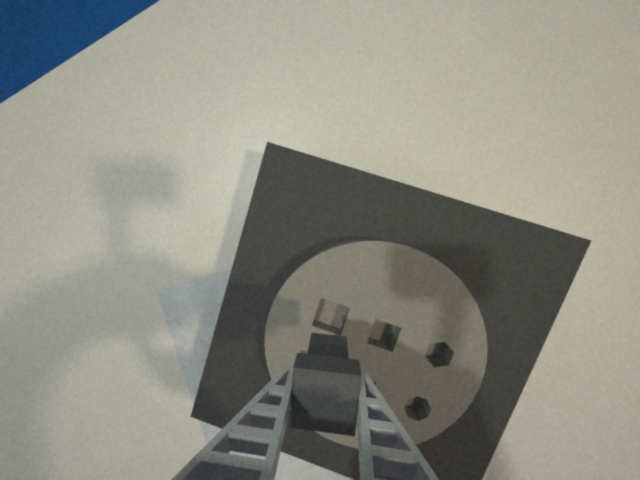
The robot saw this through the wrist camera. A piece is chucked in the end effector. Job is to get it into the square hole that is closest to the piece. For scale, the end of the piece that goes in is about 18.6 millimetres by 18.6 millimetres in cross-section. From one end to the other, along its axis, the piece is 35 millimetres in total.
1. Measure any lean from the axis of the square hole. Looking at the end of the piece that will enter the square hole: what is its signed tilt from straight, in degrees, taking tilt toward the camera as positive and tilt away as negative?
2°

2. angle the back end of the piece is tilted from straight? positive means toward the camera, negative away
-2°

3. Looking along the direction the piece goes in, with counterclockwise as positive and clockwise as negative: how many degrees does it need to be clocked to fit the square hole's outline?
-13°

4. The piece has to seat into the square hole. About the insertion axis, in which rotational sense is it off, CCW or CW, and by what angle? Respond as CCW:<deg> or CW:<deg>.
CCW:13
